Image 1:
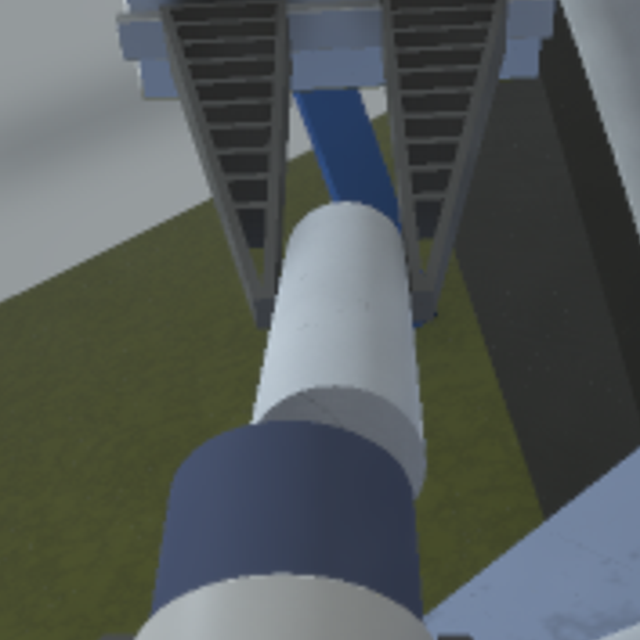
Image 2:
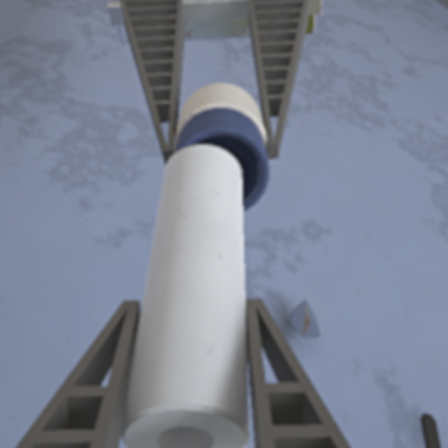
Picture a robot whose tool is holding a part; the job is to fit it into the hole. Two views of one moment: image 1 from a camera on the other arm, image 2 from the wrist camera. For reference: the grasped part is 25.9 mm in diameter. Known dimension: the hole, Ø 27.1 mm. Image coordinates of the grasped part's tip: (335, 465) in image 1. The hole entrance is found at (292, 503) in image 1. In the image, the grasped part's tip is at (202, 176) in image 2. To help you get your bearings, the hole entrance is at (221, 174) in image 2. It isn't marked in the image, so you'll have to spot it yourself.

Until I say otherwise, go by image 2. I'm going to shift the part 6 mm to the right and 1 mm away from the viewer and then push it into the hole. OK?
No. Swing the part's back end 16° toward the viewer, pivoting on its tip. Then make that move, and push it straight in.
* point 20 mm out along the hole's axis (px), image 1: (296, 402)
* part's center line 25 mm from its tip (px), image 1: (339, 383)
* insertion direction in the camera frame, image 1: [0.00, 0.63, -0.78]
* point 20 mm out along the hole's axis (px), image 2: (221, 199)
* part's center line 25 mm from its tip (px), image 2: (199, 230)
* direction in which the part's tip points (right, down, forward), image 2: [-0.01, -0.56, 0.83]
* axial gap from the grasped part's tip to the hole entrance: 5 mm
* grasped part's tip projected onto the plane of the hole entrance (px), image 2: (203, 170)
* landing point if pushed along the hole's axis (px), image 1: (335, 494)
